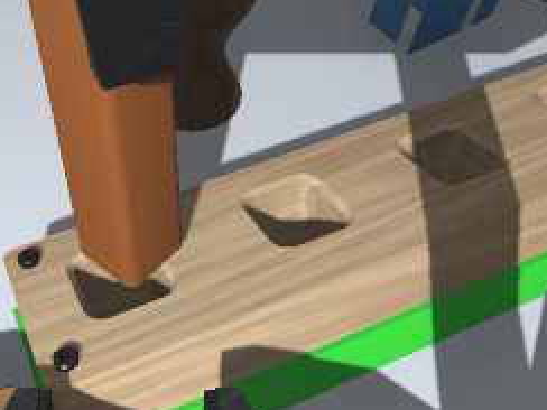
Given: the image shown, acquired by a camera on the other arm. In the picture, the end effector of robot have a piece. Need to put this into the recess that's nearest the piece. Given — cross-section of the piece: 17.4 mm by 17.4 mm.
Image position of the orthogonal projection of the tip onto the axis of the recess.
[118, 263]
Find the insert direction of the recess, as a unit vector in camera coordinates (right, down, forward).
[0.12, 0.80, 0.59]
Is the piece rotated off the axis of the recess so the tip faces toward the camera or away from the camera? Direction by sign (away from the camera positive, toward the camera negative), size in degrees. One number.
+6
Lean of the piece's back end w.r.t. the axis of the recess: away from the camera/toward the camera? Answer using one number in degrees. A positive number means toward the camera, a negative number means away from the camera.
+6
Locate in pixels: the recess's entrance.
[120, 273]
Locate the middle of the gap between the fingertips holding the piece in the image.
[105, 23]
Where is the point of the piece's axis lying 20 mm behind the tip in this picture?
[122, 181]
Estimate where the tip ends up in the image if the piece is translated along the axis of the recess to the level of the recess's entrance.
[133, 254]
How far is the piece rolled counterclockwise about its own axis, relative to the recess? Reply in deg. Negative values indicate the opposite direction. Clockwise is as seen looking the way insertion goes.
+24
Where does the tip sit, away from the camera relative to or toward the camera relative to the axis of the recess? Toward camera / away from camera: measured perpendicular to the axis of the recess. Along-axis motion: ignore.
away
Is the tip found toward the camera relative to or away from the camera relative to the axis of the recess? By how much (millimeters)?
away, 4.7 mm
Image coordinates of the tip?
[131, 245]
